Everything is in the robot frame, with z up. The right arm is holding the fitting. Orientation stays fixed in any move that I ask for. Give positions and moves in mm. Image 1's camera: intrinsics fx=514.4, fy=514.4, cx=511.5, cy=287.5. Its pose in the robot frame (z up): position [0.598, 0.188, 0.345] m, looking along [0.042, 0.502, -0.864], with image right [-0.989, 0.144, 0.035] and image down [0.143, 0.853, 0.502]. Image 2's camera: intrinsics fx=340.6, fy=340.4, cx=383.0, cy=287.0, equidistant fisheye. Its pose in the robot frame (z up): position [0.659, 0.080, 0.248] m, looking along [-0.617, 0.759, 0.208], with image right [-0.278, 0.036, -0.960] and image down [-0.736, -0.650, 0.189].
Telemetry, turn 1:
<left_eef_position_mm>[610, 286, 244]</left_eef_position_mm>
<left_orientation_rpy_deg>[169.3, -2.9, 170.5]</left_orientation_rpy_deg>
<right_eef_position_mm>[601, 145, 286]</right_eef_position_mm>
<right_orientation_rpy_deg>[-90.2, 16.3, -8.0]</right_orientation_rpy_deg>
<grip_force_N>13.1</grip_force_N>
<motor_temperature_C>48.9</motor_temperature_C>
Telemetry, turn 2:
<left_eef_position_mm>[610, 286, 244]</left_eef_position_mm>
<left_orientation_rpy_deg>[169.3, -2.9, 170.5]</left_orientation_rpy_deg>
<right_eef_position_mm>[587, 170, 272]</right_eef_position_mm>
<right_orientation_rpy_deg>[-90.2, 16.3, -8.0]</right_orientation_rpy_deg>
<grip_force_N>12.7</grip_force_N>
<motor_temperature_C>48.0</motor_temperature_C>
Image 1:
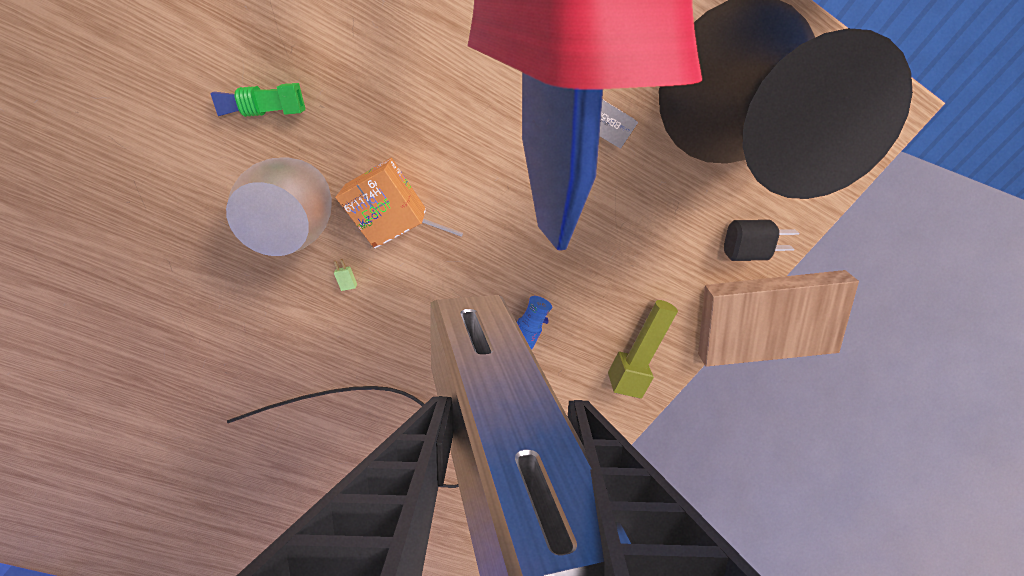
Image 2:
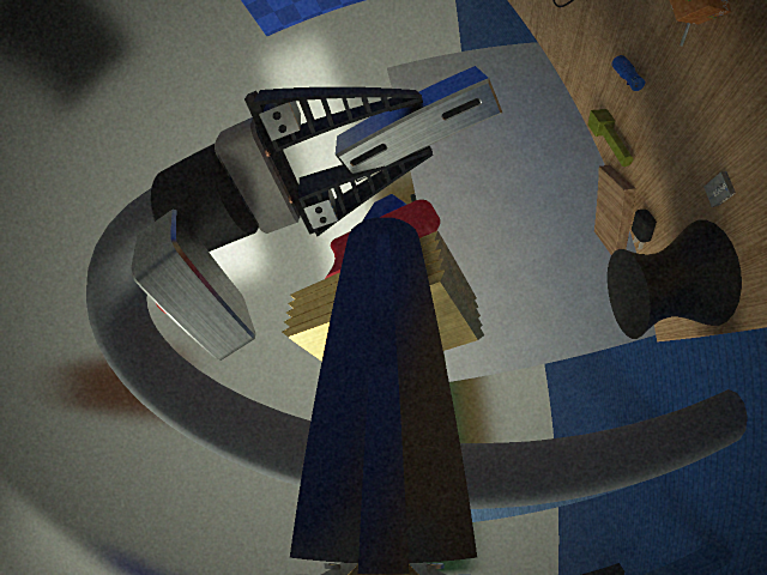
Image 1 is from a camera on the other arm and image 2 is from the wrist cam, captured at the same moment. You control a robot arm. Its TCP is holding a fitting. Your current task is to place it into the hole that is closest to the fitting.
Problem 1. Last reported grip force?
12.7 N
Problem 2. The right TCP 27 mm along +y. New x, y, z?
[587, 197, 272]
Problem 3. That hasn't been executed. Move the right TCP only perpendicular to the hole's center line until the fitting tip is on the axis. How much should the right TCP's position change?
[-3, 0, 7]
